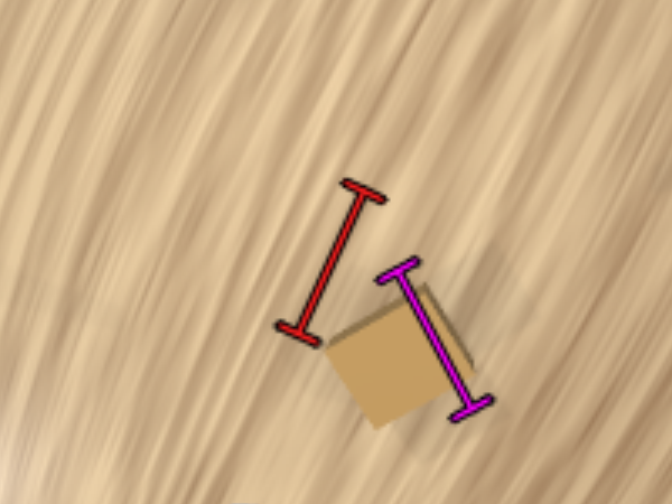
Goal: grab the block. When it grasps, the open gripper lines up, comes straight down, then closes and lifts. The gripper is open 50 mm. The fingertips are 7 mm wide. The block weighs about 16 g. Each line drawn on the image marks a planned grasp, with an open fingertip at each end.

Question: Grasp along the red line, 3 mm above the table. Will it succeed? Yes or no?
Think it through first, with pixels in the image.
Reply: Open fingertips: (298, 334) and (363, 191)
Way in: clear.
Between the pads: nothing. They close 6 mm to the side of it.
Answer: No
